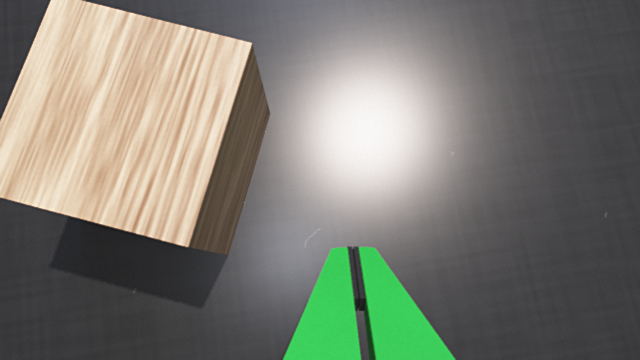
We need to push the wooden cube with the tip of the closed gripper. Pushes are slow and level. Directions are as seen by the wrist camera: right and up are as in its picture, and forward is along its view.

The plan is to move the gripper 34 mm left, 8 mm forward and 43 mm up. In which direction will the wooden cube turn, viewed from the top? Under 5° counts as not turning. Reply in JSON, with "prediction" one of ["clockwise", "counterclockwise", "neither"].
{"prediction": "counterclockwise"}

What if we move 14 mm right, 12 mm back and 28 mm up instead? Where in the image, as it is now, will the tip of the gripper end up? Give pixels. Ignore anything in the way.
(419, 133)

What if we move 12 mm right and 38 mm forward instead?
(381, 234)
